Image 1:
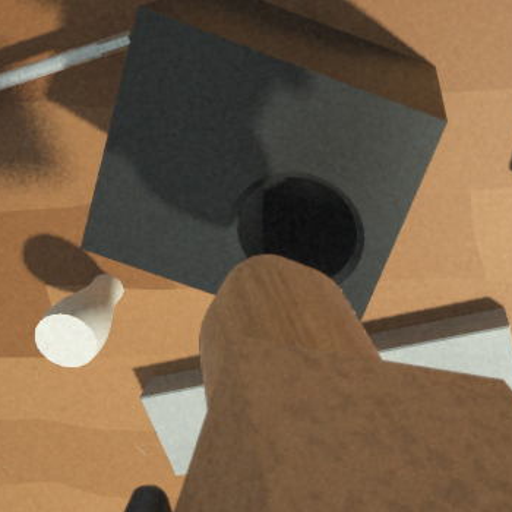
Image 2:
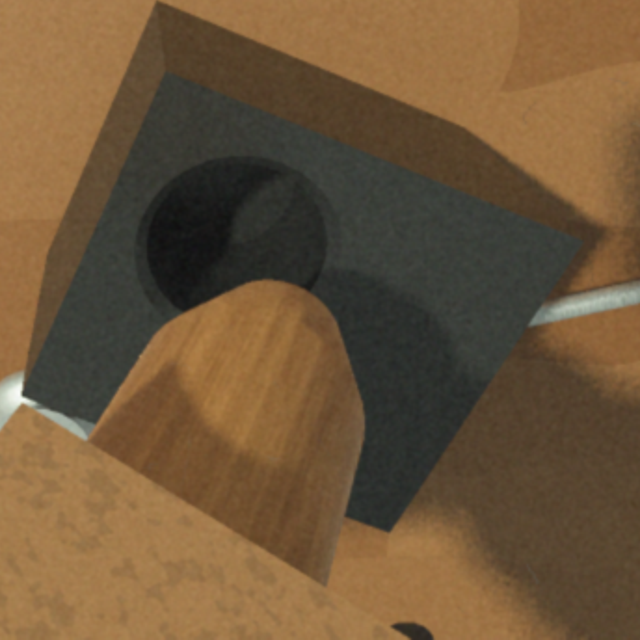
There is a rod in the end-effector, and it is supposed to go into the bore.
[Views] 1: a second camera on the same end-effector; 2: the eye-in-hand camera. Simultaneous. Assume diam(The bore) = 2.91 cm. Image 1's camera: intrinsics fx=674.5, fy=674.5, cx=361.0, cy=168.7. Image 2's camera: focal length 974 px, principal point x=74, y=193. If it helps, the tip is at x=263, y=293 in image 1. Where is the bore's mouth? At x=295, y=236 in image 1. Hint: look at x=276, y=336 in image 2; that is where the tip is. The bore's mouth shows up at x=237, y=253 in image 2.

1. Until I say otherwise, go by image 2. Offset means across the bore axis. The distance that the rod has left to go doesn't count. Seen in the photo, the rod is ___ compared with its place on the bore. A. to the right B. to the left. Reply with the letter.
A

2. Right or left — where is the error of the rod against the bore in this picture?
Right

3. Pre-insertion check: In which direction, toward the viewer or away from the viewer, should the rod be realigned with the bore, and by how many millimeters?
Toward the viewer, 0.9 mm

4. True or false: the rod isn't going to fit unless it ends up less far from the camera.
True

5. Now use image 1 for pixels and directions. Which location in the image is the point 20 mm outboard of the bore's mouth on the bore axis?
x=281, y=278

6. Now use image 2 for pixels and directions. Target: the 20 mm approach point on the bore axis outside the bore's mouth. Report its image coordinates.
x=251, y=313

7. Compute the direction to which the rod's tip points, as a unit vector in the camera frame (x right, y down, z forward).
[0.39, -0.38, 0.83]

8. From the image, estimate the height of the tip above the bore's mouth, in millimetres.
26.3 mm

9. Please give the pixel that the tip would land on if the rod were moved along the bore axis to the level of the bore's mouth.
x=253, y=254

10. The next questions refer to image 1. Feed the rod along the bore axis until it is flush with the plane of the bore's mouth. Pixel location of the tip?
x=284, y=236
